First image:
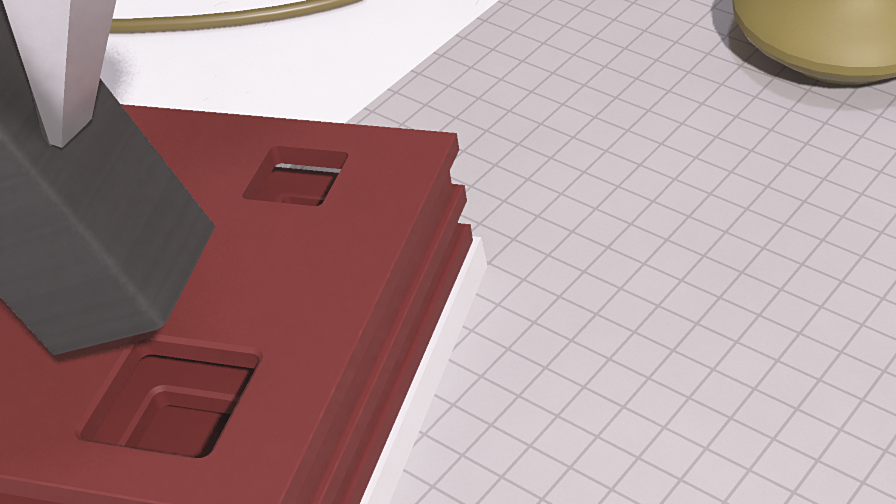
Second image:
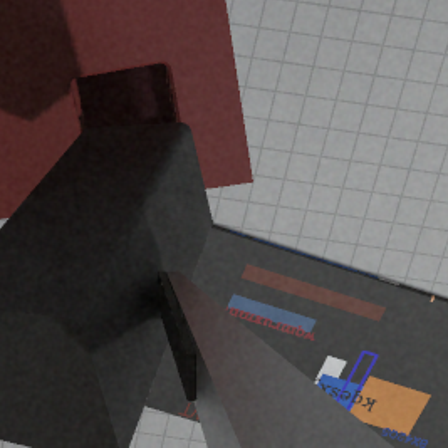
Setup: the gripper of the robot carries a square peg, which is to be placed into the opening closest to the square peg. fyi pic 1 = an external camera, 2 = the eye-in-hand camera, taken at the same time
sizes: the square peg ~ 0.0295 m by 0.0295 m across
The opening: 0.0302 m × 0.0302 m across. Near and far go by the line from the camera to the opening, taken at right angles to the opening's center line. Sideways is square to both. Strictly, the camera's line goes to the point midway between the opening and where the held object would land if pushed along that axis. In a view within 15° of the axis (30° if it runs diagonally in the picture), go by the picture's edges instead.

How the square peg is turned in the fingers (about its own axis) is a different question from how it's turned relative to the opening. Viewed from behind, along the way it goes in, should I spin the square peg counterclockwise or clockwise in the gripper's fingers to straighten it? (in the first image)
clockwise
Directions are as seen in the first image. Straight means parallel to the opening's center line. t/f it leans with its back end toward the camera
false
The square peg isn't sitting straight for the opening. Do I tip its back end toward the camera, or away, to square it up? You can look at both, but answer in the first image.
Toward
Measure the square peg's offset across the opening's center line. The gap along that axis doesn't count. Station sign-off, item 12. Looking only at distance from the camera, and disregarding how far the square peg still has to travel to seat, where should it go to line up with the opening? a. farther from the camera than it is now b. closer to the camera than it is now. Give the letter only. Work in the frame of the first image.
a
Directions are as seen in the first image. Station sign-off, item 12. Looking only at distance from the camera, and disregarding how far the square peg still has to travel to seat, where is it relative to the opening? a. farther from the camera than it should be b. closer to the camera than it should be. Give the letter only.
b
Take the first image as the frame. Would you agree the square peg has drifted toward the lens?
Yes
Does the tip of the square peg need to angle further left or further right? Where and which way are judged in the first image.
Further left
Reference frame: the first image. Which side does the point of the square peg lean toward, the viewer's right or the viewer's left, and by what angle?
The viewer's right, 18.4°
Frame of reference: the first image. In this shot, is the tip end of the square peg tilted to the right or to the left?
It's tilted to the right.
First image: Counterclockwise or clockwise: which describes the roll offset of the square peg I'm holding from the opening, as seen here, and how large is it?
Counterclockwise, 3.1°.
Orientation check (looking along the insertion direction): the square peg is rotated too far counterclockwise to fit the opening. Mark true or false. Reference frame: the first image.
True
